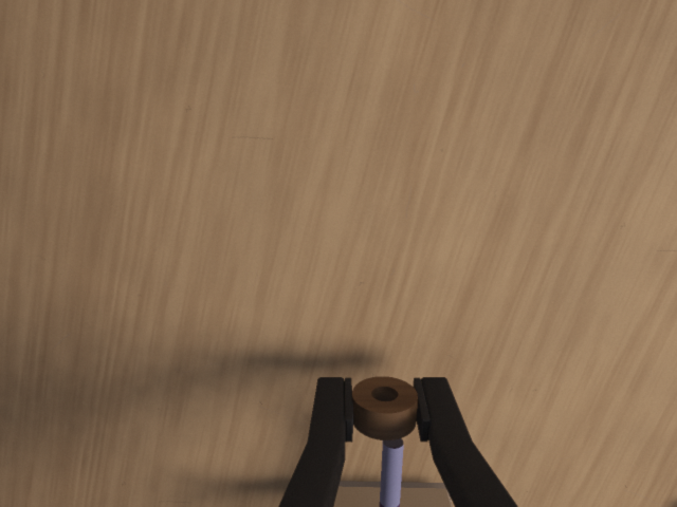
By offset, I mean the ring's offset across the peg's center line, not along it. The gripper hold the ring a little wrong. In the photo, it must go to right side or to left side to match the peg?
Right side

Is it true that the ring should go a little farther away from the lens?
Yes
